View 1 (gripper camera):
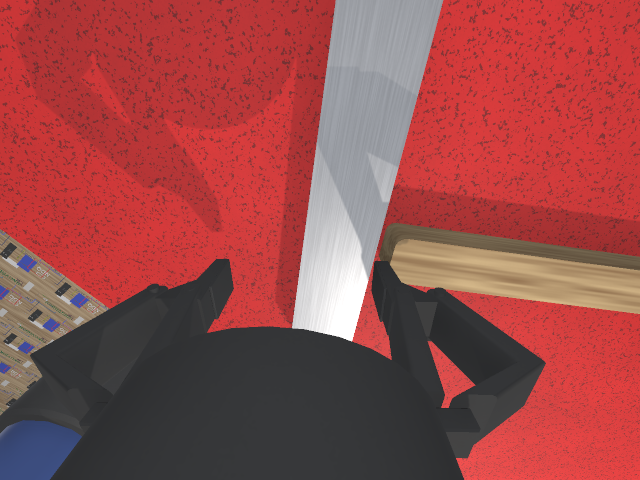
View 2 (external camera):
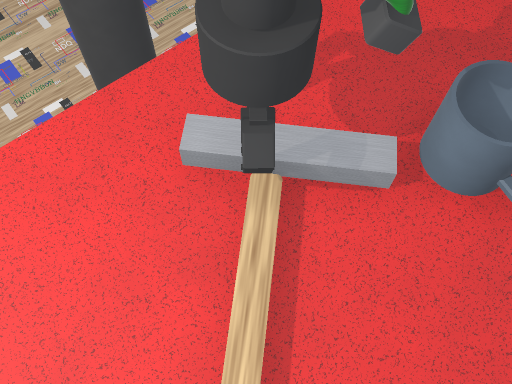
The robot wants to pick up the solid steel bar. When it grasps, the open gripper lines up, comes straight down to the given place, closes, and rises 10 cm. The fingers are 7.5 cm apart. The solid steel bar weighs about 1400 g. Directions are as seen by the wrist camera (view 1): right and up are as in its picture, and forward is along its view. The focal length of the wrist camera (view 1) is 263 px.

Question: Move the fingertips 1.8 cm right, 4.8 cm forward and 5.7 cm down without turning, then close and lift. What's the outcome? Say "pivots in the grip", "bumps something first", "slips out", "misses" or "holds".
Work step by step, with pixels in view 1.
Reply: Open fingertips: (278, 345) and (383, 346)
Their height above the table: 0.5 cm
Way in: clear.
The fingers overlap it by 2.2 cm from their tips.
They meet a corner or a slope.
That's too steep for friction to hold.
Answer: slips out

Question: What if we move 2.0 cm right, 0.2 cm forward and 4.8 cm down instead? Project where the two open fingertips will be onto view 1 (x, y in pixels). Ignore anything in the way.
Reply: (269, 362) and (407, 364)
